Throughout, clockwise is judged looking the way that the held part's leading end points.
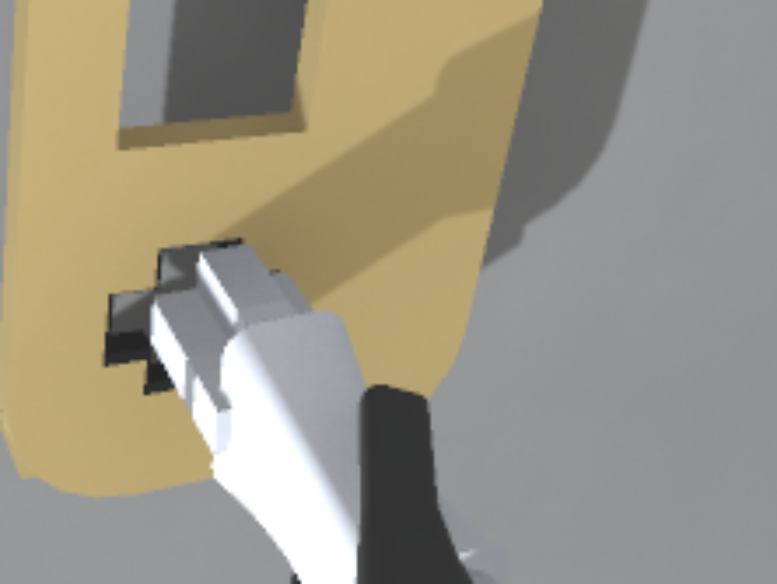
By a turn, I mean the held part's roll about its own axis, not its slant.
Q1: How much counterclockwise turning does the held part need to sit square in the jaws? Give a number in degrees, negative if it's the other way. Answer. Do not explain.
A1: -12.3
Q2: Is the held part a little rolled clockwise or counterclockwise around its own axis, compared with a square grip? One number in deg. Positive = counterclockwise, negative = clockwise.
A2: 12.3
